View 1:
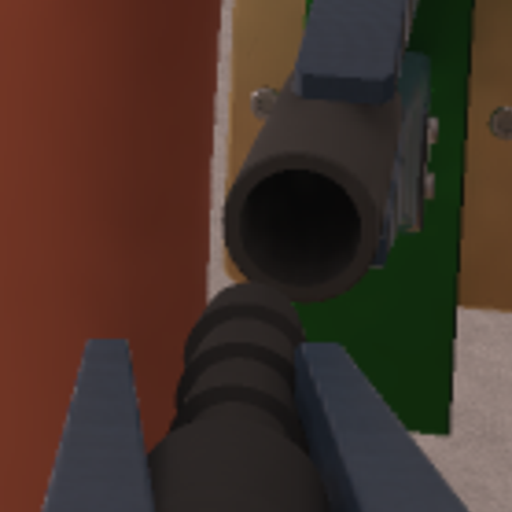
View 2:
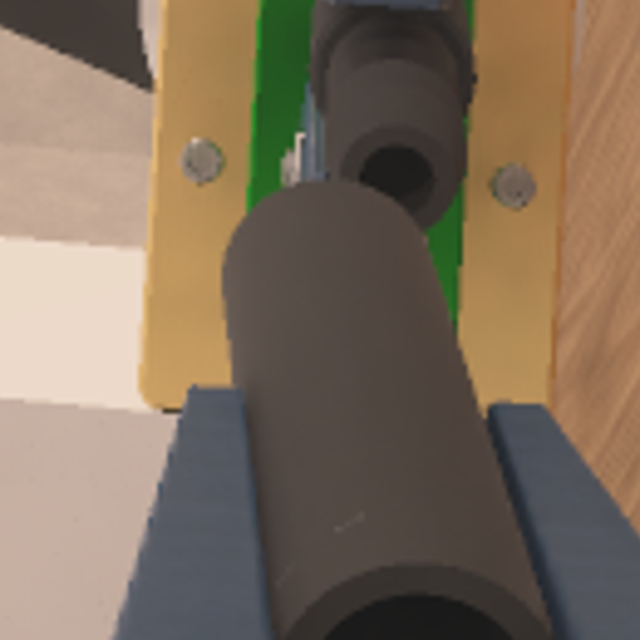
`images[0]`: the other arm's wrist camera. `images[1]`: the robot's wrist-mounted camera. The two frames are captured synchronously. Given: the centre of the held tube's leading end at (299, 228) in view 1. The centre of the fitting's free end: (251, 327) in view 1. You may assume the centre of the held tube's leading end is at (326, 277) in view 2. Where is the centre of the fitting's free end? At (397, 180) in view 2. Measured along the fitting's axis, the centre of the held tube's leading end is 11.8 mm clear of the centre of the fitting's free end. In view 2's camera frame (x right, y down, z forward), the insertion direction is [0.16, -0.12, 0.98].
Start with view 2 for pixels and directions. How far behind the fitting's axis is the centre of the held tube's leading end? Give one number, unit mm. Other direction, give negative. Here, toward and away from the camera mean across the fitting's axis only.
3.1

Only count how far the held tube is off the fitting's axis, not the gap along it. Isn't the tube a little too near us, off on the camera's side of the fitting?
No

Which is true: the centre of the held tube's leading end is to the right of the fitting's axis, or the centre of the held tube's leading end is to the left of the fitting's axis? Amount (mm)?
Left, 4.5 mm

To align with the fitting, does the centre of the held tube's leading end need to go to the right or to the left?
Right

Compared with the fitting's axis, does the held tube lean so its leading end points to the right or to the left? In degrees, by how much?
Left, 5.3°

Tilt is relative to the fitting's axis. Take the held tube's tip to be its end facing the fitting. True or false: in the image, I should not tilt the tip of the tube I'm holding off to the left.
True

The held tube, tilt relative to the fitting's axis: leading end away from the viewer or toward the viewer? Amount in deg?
Toward, 4.1°
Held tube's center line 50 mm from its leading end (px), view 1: (339, 112)
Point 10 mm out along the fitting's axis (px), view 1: (257, 280)
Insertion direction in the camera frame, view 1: [-0.23, 0.20, -0.95]
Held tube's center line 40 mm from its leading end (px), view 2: (393, 585)
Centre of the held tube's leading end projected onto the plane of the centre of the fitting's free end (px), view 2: (328, 223)
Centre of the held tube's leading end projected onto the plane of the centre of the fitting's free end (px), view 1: (296, 279)

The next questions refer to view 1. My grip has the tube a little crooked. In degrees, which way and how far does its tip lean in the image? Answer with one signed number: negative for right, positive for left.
4.0°

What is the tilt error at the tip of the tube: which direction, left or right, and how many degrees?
Left, 4.0°

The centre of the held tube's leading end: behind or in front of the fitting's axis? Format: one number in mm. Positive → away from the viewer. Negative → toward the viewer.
-4.5

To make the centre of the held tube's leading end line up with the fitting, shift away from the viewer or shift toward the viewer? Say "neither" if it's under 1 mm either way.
Away
